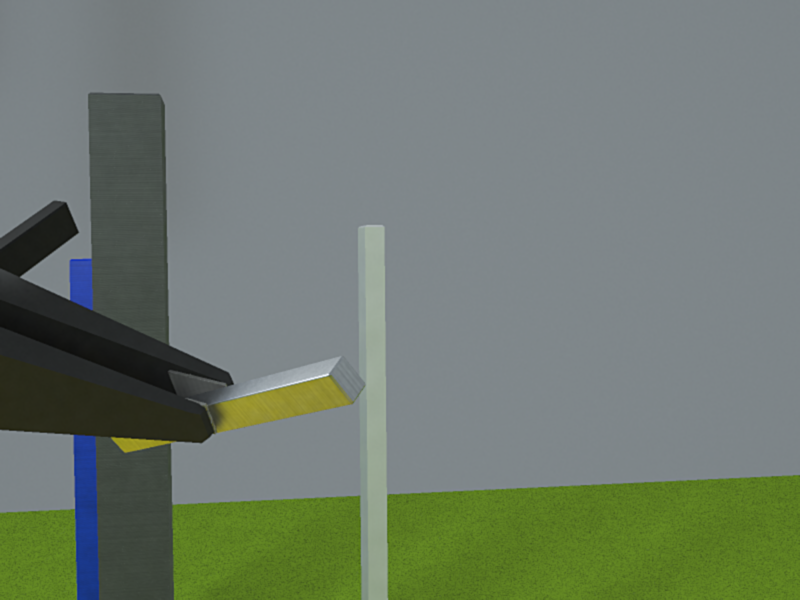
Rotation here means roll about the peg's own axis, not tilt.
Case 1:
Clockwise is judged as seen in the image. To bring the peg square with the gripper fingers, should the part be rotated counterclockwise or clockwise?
clockwise

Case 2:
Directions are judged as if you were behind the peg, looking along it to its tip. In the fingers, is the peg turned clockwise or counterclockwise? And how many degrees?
clockwise, 4°
